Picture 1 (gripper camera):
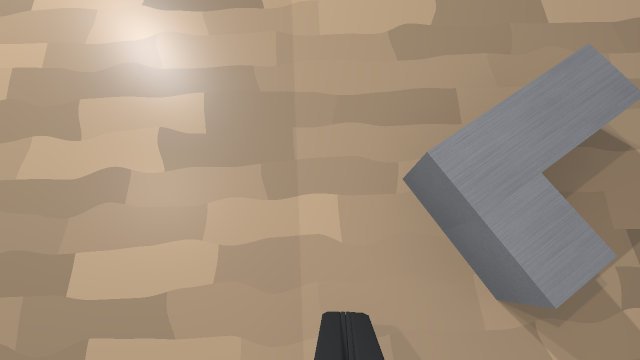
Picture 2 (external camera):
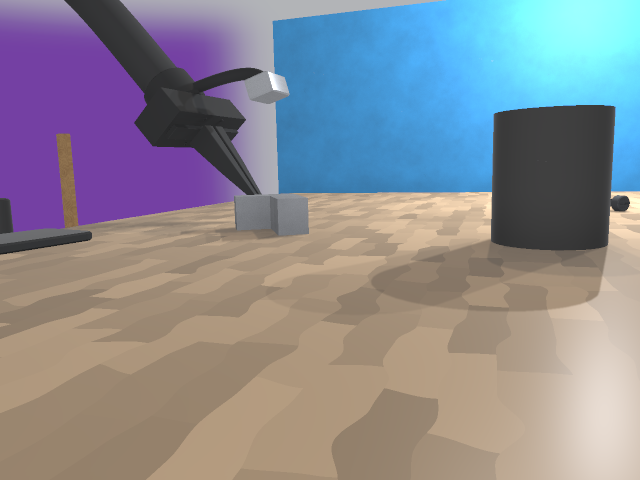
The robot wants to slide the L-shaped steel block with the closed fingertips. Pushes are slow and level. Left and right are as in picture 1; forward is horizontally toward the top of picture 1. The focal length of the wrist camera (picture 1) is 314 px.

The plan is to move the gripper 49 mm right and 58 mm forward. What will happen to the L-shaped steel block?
It slides, and turns clockwise by about 15° (seen from above).

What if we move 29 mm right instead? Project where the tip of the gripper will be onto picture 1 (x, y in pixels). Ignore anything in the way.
(430, 315)

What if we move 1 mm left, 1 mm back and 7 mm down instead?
(340, 315)

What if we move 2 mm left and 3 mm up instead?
(338, 317)
